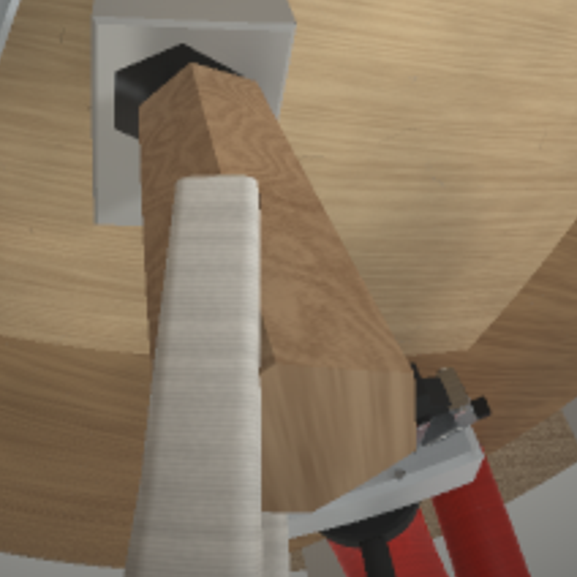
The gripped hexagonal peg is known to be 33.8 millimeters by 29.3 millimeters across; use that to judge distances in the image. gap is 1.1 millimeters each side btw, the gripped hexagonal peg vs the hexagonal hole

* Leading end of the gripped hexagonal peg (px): (204, 125)
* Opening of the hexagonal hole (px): (177, 103)
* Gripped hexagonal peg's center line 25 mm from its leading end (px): (217, 173)
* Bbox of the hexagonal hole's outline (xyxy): [114, 46, 242, 152]
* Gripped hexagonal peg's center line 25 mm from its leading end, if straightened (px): (214, 198)
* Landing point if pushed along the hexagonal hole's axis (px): (202, 110)
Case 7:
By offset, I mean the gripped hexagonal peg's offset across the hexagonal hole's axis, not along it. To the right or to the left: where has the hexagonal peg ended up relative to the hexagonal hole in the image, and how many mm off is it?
To the right, 6 mm
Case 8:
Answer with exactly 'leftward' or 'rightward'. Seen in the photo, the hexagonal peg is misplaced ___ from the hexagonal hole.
rightward
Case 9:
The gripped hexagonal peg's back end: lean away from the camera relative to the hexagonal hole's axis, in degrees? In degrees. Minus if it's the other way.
-15.6
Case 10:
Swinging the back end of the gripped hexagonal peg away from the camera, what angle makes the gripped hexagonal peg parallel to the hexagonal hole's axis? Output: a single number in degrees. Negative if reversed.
+15.6
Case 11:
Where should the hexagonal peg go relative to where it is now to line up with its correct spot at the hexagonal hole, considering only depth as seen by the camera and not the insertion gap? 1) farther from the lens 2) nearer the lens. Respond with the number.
2
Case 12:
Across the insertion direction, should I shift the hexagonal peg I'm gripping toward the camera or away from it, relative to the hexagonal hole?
I should shift it toward the camera.
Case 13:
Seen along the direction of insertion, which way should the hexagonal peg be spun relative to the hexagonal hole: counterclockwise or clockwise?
It should be spun clockwise.
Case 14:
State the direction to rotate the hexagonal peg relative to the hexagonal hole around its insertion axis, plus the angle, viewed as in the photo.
clockwise, 14.8°
